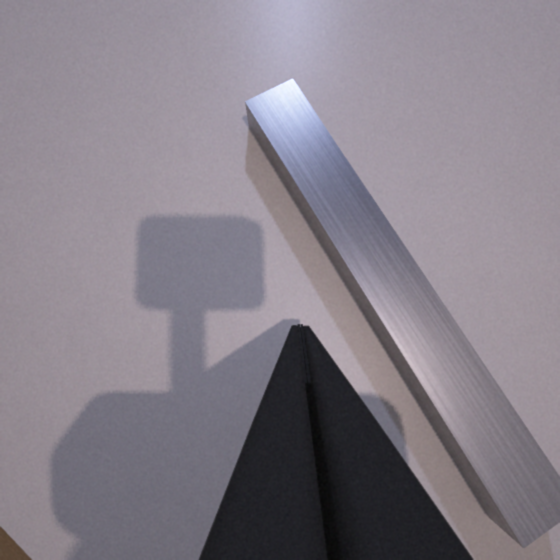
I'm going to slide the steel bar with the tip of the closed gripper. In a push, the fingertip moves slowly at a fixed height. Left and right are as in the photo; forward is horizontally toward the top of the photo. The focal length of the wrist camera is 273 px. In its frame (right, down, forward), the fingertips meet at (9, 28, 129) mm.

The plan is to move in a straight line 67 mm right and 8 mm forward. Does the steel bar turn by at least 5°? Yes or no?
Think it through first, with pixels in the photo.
The push goes from (299, 338) to (438, 321).
In the photo, it goes mostly right.
The center of mass is at (383, 280).
The push's line passes below the center of mass.
Pushing right, below the center of mass, turns it counterclockwise.
Answer: Yes

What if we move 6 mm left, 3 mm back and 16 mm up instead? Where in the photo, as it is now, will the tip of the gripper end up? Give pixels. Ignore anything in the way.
(289, 345)

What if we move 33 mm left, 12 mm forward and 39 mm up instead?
(210, 304)
